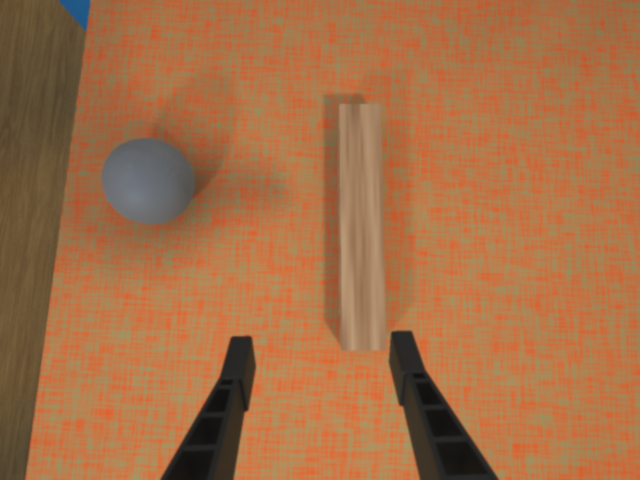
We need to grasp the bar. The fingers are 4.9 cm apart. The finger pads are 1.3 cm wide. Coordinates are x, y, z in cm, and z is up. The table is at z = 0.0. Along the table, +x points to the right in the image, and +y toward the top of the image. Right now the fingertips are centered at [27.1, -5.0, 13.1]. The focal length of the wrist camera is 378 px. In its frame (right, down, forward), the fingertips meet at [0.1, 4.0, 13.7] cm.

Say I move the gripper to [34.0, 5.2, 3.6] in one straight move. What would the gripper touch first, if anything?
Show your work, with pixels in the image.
Path of the gripper's tip: [321, 349] to [427, 164]
Height above the table: 13.1 cm to 3.6 cm
Nothing is in the way.
Answer: Nothing

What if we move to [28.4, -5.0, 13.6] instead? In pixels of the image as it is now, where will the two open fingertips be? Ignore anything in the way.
[287, 354] and [427, 349]

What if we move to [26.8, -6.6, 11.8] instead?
[252, 387] and [377, 382]

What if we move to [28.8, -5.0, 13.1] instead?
[299, 351] and [434, 347]

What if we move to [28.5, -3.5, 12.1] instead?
[293, 308] and [418, 304]
